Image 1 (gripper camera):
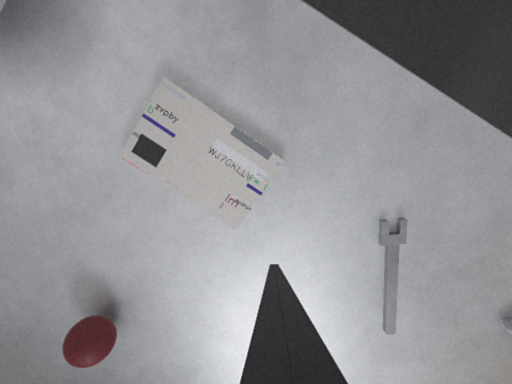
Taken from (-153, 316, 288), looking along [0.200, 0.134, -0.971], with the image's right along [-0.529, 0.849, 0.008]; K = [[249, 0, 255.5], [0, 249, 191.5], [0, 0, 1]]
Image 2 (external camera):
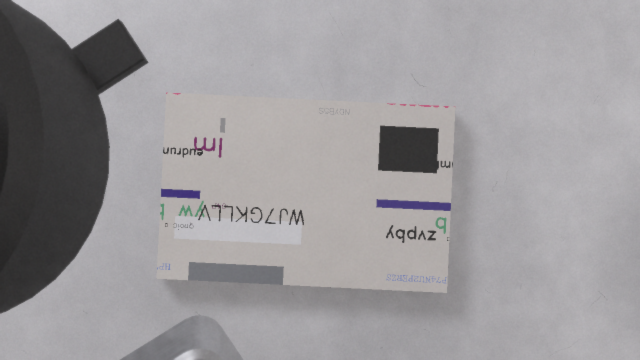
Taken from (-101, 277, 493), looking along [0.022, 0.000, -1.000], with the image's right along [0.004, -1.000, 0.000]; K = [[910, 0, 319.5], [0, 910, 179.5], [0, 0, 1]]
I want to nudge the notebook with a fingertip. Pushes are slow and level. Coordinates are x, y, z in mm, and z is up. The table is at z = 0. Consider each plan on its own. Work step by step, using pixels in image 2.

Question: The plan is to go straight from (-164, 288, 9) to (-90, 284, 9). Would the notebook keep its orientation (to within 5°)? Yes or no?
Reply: Center of mass: (306, 192)
Path: (299, 319) to (306, 179)
The line of the push goes through the center of mass.
That leaves almost no lever to turn it.
Answer: Yes

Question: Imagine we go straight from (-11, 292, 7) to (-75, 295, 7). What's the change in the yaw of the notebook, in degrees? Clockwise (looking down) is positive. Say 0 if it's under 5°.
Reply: Center of mass: (306, 192)
Path: (292, 32) to (286, 152)
Looking along the push, its line passes 11 mm right of the center of mass.
Pushing on the right turns it counterclockwise.
Answer: -8
